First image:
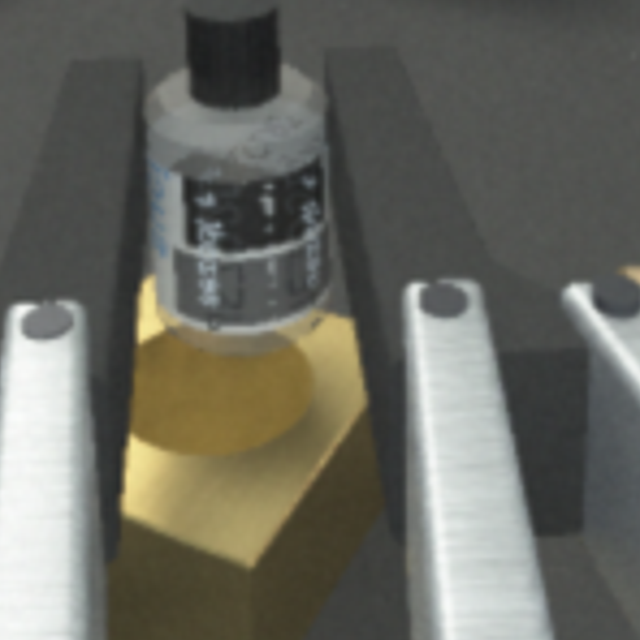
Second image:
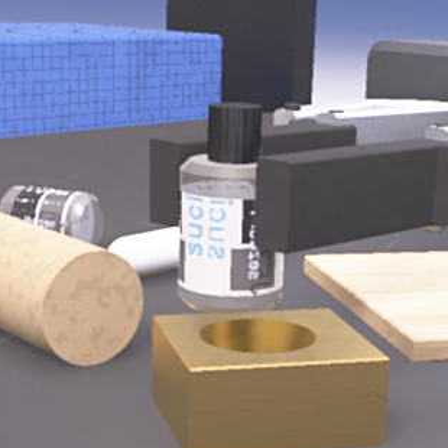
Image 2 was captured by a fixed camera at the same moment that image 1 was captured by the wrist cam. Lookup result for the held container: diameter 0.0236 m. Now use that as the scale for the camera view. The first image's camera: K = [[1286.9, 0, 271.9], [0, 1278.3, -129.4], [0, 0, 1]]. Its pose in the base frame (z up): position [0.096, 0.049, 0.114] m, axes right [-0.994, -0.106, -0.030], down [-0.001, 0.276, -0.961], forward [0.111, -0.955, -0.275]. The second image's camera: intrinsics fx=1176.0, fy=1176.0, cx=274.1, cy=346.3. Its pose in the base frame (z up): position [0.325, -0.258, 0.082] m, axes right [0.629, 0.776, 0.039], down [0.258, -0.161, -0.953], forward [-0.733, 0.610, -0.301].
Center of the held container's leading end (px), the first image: (244, 310)
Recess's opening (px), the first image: (211, 382)
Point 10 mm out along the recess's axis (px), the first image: (208, 317)
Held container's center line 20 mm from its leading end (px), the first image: (238, 178)
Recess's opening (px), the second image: (257, 335)
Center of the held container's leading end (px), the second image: (229, 303)
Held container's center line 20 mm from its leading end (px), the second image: (232, 216)
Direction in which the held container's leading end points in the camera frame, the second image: [-0.04, 0.95, 0.30]
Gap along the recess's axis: 8 mm
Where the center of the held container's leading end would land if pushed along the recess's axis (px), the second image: (228, 334)
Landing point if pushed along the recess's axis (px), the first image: (246, 358)
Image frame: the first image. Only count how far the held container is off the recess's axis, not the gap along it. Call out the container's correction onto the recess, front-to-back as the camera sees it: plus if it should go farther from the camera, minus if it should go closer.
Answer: -5 mm
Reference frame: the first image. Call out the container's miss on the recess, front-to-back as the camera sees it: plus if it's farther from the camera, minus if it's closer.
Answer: +5 mm
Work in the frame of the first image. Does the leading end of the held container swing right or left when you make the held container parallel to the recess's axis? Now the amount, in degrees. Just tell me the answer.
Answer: 0°
